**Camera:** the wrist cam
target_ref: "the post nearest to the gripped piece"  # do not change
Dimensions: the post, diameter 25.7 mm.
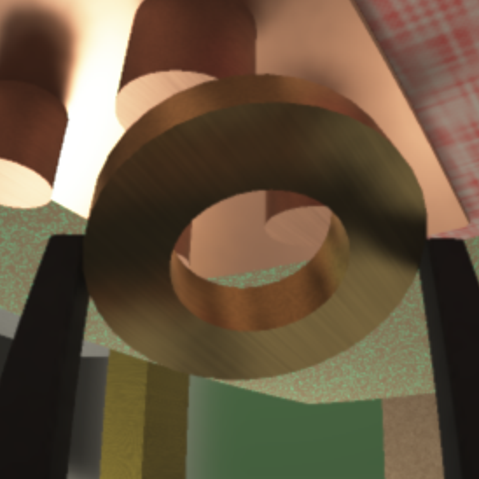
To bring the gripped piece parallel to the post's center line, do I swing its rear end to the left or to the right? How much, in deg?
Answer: 6° left
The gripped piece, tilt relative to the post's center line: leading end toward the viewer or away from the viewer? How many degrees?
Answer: 31° away
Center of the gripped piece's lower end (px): (251, 225)
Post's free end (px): (183, 116)
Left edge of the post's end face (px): (114, 112)
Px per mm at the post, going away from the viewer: 3.2
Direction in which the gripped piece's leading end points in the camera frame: [-0.17, -0.45, 0.88]
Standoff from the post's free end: 21.0 mm
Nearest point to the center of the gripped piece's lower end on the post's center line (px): (173, 222)
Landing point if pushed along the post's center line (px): (253, 119)
